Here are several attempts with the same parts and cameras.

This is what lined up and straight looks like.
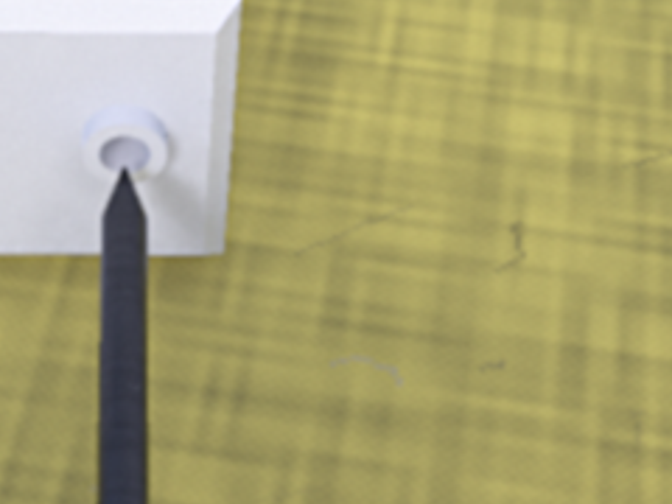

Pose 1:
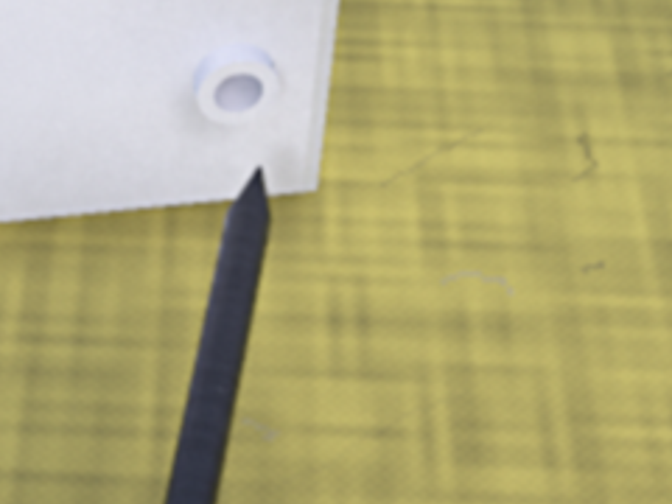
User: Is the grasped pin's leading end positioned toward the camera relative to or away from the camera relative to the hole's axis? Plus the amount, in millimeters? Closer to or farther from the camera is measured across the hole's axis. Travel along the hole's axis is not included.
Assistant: Away, 0.1 mm
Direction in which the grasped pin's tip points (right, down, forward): [0.20, -0.77, 0.61]
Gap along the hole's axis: 8.8 mm

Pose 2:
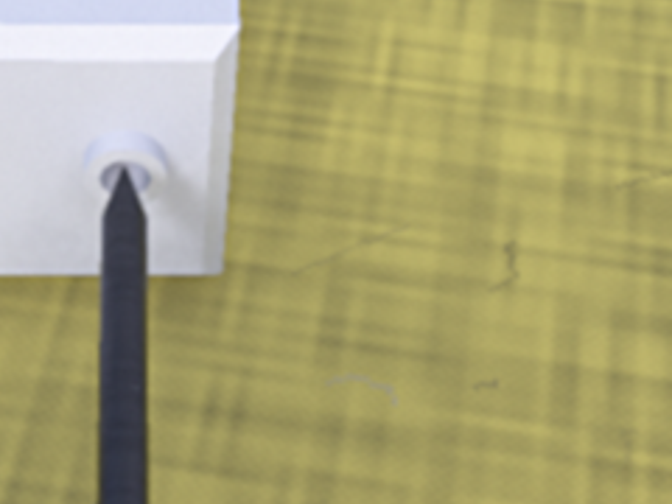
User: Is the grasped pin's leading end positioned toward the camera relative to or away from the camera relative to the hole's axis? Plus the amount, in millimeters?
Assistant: Toward, 3.3 mm
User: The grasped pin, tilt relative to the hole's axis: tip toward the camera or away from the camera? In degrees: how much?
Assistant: 0°
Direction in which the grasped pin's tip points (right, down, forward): [0.01, -0.77, 0.64]
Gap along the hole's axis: 2.1 mm

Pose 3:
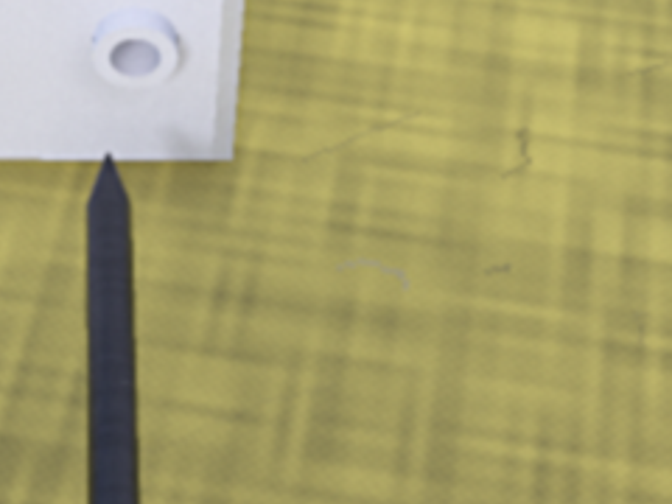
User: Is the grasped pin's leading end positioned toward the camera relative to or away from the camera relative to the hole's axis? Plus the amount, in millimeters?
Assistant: Away, 2.3 mm
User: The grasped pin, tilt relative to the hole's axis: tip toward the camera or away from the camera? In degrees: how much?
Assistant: 0°
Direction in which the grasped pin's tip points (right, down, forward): [-0.02, -0.79, 0.61]
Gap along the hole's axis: 8.6 mm
